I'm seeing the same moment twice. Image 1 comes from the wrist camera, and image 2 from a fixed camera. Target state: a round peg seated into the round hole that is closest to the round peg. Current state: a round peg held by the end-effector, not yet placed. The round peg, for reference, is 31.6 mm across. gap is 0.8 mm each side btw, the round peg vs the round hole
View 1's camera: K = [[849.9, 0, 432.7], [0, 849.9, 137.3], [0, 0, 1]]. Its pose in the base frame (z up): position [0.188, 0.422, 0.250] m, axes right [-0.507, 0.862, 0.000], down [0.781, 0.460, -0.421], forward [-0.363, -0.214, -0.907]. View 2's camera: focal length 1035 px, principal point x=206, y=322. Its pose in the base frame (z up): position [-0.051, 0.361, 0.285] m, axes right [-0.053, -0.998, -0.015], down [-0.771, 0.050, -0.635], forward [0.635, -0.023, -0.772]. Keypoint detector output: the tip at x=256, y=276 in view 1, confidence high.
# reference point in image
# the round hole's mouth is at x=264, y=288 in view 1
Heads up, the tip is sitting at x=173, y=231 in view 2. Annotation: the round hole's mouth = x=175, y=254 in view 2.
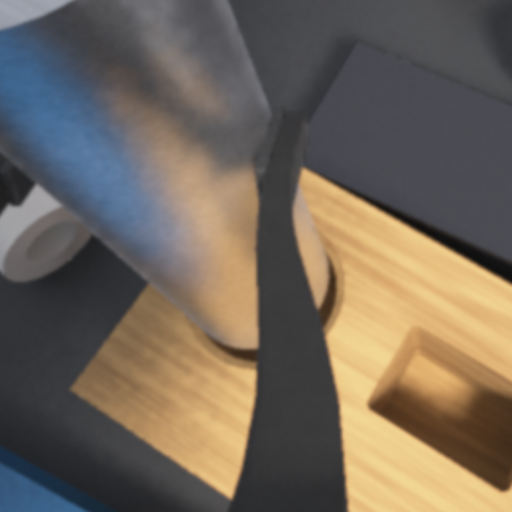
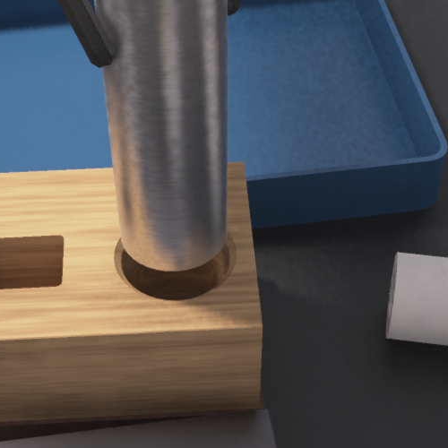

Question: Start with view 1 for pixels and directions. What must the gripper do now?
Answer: It's lined up and straight, so slide it straight in.
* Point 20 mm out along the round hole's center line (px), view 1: x=247, y=263
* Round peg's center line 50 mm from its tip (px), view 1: x=200, y=195
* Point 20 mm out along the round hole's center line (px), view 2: x=172, y=206
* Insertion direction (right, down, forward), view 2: [0.01, 0.64, 0.77]
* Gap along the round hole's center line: 9.8 mm
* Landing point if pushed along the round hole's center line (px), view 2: x=175, y=254
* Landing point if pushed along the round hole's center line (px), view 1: x=264, y=288
